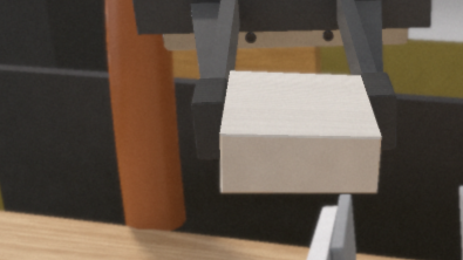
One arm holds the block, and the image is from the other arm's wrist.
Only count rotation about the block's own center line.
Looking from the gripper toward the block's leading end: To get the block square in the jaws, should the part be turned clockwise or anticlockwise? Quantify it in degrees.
4° clockwise

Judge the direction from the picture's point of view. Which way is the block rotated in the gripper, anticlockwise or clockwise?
Clockwise
